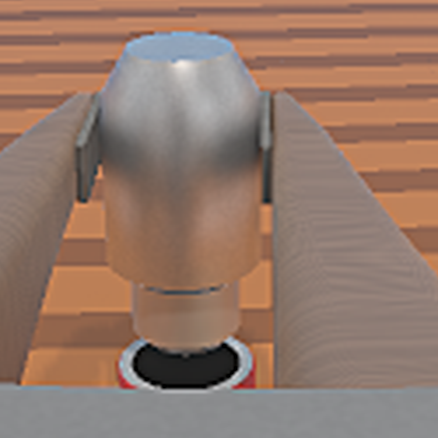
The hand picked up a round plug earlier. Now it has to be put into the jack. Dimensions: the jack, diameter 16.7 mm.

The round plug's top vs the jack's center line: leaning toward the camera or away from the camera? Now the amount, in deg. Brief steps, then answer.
If it were straight, the round plug would be seen about 60° from end-on
It's seen about 60° from end-on
Its top leans 60 - 60 = 0°
=> 0°
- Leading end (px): [186, 335]
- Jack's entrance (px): [185, 361]
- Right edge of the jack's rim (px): [240, 360]
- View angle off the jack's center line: 58°
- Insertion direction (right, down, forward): [0.00, 0.96, 0.27]
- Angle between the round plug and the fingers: 90°
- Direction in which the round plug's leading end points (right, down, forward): [0.00, 0.96, 0.27]
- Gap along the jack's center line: 4.0 mm
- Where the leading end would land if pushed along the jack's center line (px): [187, 357]
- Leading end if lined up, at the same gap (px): [185, 339]
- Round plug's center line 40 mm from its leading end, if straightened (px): [179, 88]
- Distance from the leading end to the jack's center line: 1.3 mm
